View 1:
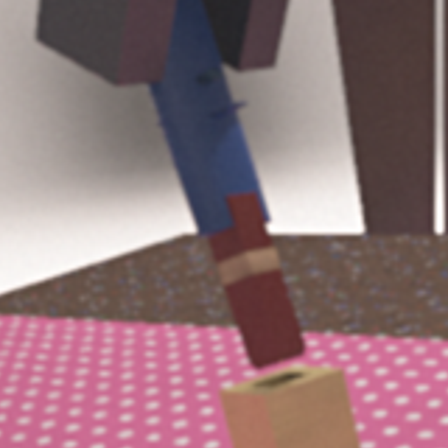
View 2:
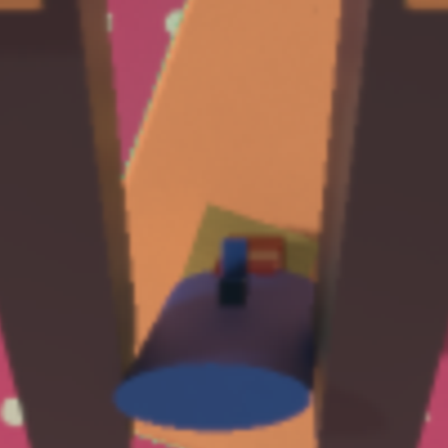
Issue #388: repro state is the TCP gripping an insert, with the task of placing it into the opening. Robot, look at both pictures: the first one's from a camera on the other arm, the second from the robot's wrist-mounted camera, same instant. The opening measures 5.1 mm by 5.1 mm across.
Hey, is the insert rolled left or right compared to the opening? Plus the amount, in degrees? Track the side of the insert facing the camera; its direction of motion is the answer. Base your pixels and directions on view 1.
Right, 20°
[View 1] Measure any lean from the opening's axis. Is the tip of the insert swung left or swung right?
It's swung right.
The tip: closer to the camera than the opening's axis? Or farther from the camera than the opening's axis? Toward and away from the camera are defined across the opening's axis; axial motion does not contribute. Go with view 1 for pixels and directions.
Closer
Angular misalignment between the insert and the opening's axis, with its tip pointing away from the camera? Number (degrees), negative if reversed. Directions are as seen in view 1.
-10
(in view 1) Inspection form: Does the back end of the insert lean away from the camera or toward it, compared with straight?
The back end leans 10° away from the camera.
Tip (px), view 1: (280, 363)
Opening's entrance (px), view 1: (279, 379)
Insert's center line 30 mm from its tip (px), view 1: (186, 78)
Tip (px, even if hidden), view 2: (257, 259)
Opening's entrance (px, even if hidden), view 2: (244, 278)
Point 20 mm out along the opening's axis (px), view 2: (248, 281)
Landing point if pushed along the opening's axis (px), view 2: (256, 259)
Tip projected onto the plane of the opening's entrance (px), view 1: (285, 381)
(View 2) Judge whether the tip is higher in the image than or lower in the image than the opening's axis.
Higher
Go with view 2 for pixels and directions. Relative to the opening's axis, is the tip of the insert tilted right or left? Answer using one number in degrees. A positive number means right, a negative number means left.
+4
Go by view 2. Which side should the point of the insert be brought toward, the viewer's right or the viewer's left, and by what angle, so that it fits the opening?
The viewer's left, 4°
